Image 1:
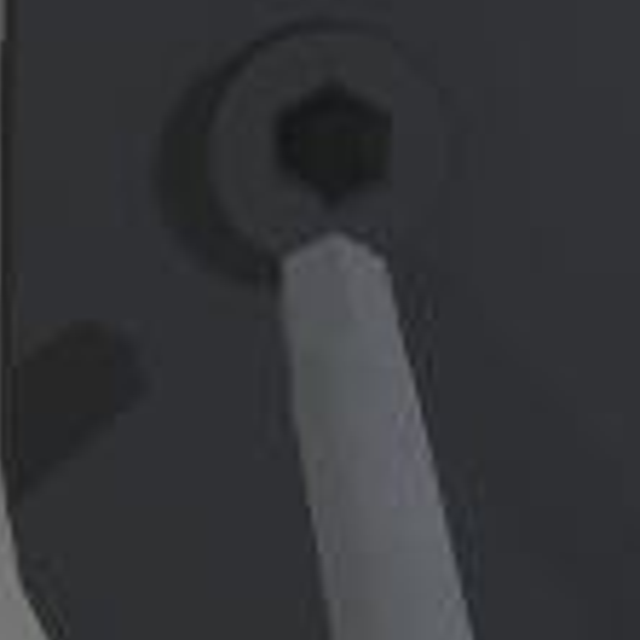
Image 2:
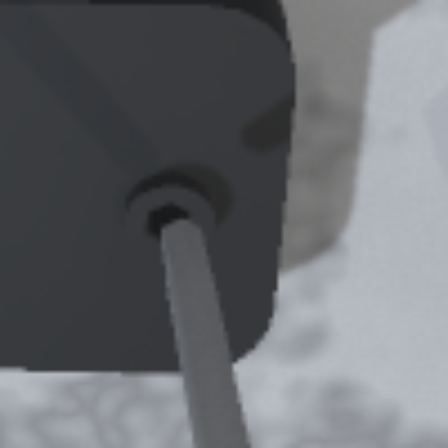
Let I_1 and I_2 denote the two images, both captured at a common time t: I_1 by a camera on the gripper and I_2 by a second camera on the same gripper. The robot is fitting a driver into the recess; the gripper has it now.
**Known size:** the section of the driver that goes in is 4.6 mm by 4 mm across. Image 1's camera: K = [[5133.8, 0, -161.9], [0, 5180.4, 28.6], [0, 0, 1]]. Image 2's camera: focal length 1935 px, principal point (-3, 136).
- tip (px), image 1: (331, 283)
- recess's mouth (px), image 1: (329, 149)
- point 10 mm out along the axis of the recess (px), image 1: (357, 198)
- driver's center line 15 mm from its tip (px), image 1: (365, 451)
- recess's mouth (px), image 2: (169, 223)
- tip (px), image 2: (181, 236)
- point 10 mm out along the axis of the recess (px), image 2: (173, 278)
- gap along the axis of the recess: 7.9 mm
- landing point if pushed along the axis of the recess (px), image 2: (177, 194)
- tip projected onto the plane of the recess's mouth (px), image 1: (310, 242)
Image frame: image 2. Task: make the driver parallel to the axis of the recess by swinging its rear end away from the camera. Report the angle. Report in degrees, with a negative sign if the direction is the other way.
11
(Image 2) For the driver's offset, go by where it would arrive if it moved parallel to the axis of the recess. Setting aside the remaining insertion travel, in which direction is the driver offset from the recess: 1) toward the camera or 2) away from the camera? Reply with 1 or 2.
1
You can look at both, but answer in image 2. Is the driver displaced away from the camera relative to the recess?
No
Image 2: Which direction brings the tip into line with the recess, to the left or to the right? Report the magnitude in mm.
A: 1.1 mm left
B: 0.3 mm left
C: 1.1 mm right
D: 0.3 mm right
A
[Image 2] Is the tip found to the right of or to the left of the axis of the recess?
right
